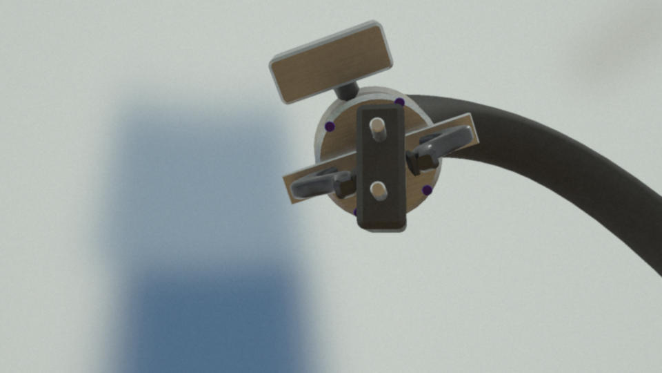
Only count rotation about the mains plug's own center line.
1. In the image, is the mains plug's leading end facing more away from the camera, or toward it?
Toward
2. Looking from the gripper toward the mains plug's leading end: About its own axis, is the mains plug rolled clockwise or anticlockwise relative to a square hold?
Anticlockwise
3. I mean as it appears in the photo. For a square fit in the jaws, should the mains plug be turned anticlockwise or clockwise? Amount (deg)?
Anticlockwise, 17°
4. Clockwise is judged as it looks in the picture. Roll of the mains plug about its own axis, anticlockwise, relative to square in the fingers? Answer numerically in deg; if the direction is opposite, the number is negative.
-17
